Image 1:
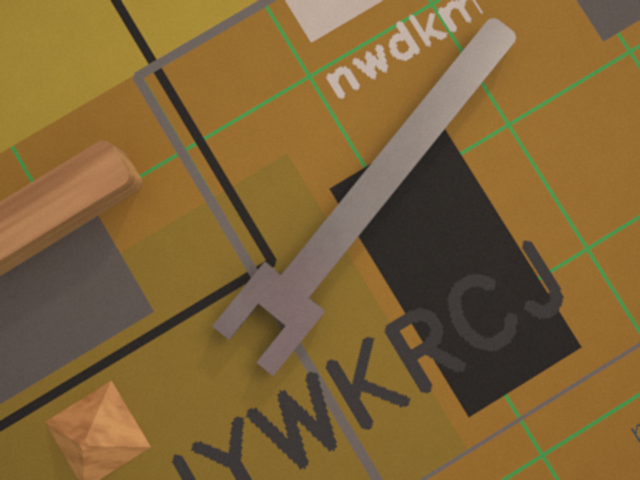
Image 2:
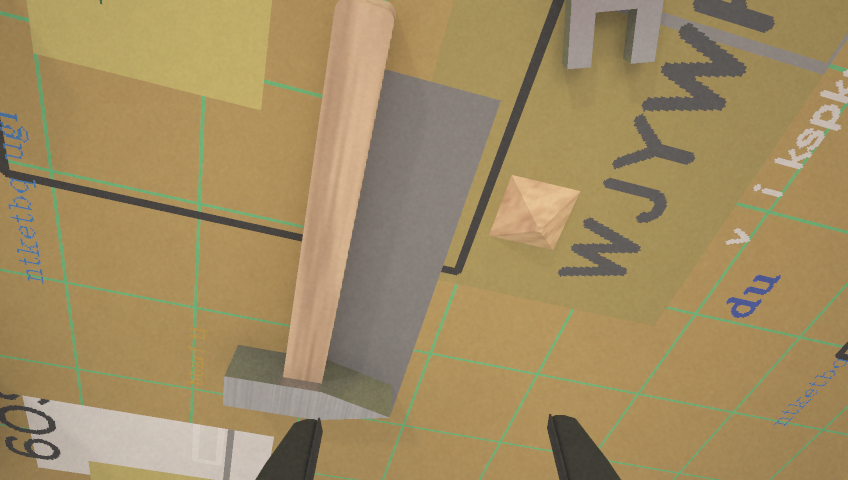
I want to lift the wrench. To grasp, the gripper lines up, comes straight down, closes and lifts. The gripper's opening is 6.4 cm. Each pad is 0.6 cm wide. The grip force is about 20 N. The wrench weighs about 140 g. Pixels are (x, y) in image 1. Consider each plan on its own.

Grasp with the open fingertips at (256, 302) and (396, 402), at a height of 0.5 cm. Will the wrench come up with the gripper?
No

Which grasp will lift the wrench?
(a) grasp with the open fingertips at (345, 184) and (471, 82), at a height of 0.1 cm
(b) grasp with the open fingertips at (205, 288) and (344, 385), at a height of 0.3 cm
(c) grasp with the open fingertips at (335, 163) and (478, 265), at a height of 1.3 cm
(b)

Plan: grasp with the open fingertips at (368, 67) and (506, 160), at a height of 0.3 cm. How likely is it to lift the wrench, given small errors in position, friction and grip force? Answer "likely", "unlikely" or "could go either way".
likely

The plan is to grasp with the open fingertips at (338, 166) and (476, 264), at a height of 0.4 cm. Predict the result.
It's held firmly, and lifts cleanly.

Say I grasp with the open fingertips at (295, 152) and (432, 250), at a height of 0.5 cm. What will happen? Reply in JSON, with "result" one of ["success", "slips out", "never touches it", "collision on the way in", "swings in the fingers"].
{"result": "success"}

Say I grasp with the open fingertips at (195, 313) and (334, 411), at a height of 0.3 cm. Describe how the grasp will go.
It's held firmly, and lifts cleanly.

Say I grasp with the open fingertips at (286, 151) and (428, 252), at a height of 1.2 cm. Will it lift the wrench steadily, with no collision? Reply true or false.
false
